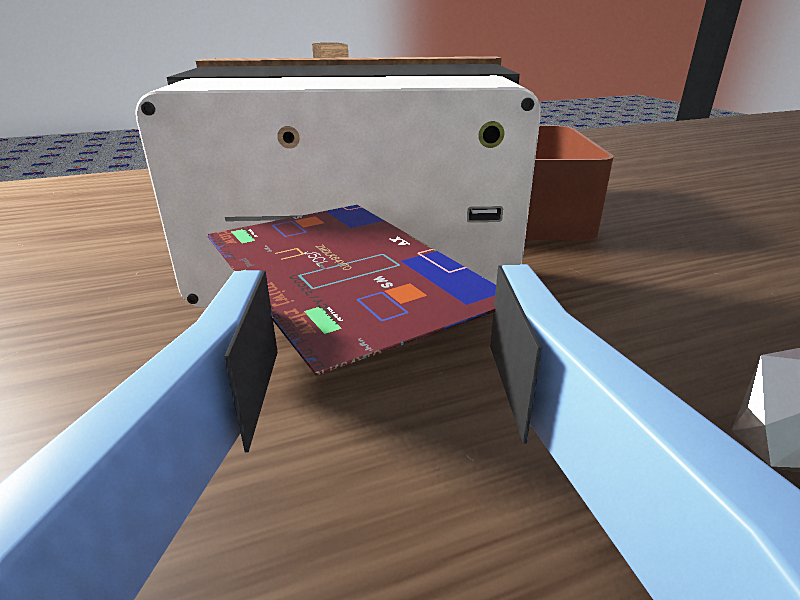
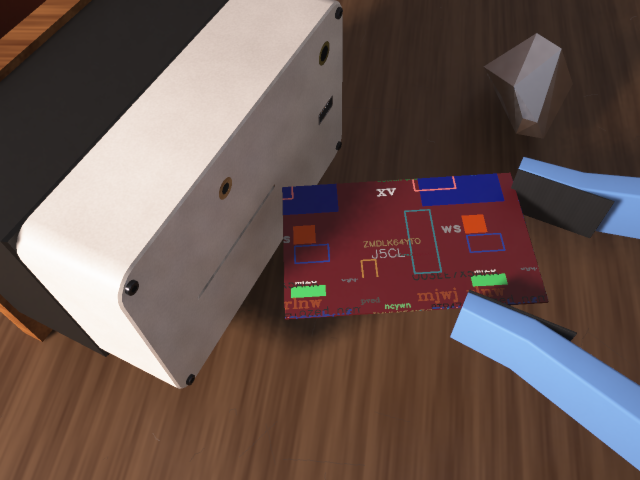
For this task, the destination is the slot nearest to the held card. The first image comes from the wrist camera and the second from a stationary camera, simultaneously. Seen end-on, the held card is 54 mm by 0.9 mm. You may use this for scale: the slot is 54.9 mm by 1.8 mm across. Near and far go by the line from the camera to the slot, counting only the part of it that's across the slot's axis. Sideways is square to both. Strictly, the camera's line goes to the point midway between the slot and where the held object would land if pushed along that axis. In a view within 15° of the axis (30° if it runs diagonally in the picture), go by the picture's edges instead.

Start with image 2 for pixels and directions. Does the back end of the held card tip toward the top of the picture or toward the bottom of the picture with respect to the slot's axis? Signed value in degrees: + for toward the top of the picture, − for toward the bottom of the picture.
26

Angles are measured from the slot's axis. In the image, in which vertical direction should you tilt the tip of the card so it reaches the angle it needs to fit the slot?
Up

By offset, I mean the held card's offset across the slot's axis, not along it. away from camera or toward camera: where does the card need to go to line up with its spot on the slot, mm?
away from camera, 6 mm

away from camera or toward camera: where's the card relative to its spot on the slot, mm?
toward camera, 6 mm

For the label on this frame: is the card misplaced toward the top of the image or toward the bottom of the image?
Top

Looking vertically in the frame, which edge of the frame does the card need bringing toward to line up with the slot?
The bottom edge

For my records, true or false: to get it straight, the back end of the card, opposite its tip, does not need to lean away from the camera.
True

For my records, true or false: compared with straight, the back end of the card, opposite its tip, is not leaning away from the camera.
False

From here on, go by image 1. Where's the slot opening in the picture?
(297, 217)

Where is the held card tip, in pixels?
(287, 219)

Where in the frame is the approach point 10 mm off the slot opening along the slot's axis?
(293, 227)

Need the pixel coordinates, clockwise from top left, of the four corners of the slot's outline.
(226, 216), (367, 214), (367, 218), (226, 221)

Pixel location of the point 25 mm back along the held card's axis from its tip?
(316, 243)

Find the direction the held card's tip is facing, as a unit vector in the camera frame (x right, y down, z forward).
[-0.53, -0.41, 0.74]

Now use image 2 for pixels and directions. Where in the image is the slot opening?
(238, 238)

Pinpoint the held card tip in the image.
(283, 248)

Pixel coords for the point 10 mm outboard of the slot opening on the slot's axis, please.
(262, 248)

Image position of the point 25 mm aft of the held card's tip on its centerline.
(354, 244)

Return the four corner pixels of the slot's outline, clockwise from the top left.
(273, 184), (274, 187), (199, 298), (198, 295)

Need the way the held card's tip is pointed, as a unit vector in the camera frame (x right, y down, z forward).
[-1.00, 0.06, 0.00]

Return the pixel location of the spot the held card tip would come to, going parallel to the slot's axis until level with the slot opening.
(235, 228)

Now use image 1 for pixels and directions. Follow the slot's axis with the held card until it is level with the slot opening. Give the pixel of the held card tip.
(295, 201)

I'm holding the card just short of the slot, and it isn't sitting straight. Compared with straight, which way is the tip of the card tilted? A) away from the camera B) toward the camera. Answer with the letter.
A

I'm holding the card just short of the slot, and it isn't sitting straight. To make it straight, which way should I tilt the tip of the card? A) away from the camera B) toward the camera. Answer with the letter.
B

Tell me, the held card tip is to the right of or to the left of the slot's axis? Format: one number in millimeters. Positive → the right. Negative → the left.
-3

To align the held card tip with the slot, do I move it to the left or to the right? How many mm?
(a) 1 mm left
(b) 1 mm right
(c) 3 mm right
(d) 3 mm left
c
